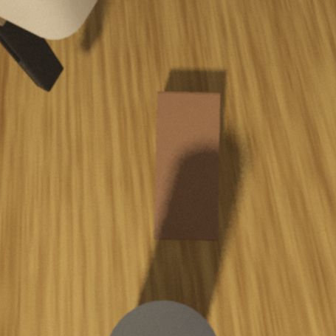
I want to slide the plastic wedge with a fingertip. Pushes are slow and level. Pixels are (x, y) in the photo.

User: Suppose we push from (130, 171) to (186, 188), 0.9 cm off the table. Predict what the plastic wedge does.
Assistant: It slides, and turns counterclockwise by about 35° (seen from above).
